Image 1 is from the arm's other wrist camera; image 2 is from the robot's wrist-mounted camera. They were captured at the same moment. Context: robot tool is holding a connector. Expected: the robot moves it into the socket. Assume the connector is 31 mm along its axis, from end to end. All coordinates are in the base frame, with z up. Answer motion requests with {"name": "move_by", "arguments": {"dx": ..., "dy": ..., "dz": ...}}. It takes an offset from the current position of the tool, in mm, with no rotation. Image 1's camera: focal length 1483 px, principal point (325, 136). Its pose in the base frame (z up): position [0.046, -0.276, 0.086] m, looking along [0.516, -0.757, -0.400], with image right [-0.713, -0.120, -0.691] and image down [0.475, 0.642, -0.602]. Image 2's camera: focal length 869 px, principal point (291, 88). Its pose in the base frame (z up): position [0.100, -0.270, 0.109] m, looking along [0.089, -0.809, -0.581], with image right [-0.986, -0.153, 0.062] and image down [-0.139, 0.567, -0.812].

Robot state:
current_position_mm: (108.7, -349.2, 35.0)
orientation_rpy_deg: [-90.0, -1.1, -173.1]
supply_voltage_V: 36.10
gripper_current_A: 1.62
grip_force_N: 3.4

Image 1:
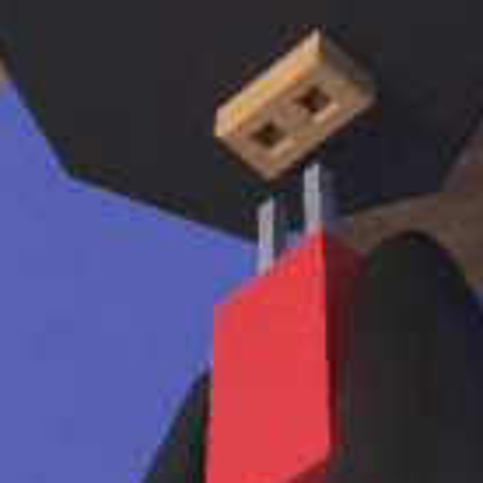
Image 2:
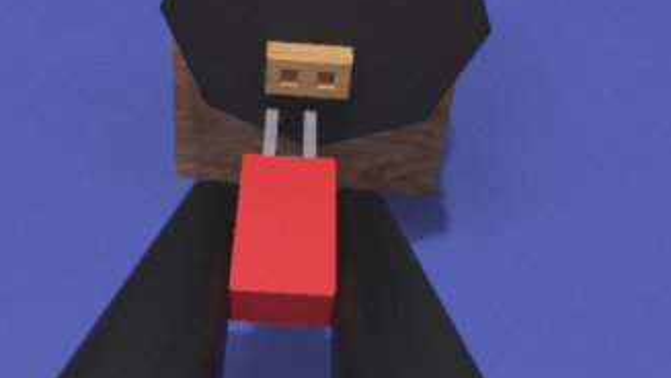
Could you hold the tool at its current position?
{"name": "move_by", "arguments": {"dx": 0.0, "dy": 0.0, "dz": 0.0}}
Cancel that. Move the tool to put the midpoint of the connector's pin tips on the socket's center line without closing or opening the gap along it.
{"name": "move_by", "arguments": {"dx": -1.9, "dy": -0.2, "dz": 2.6}}
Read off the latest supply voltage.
36.10 V
